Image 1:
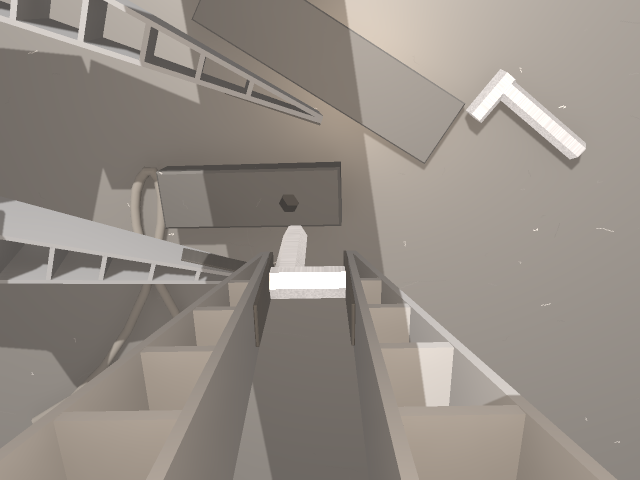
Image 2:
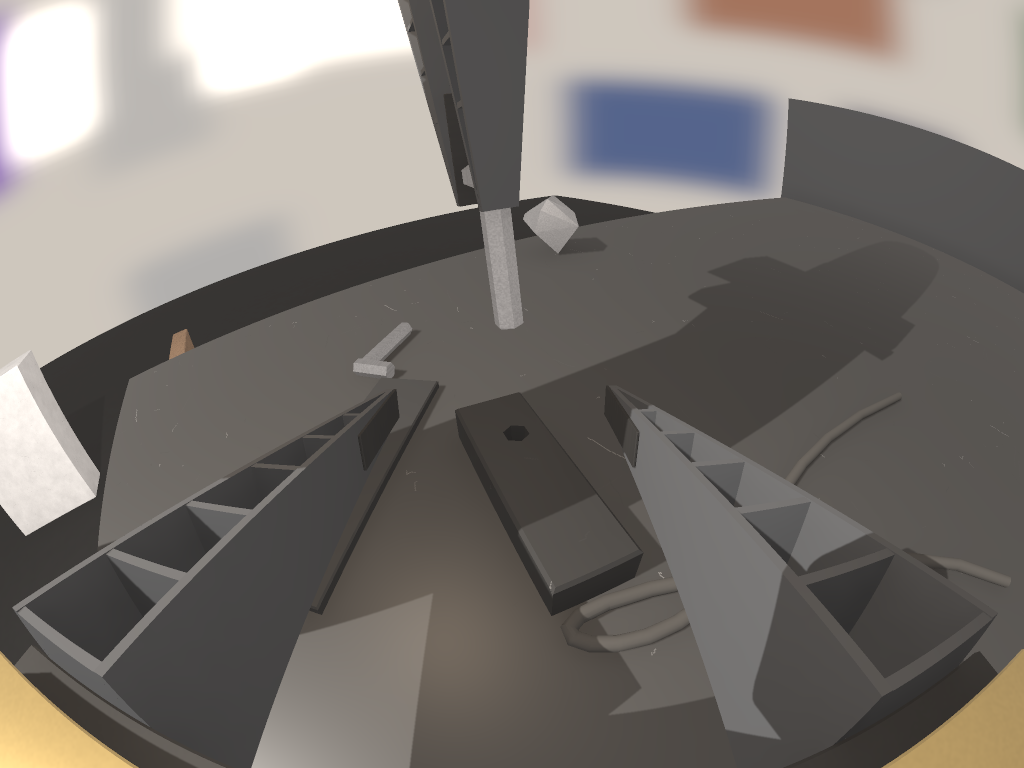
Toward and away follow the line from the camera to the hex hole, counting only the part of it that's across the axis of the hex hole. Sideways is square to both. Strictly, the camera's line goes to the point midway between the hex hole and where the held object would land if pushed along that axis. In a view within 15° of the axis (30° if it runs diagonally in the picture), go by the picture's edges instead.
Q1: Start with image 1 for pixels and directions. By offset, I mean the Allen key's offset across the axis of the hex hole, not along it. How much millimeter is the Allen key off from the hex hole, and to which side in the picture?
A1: 7.6 mm to the right
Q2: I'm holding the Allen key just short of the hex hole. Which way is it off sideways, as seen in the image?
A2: Right.
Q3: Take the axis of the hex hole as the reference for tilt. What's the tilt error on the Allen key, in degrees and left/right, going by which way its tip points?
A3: 3° left
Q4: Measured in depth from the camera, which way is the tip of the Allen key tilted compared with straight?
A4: Away from the camera
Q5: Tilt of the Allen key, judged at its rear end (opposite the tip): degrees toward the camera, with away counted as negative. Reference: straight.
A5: 4°
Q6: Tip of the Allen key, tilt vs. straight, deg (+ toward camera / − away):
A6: -4°
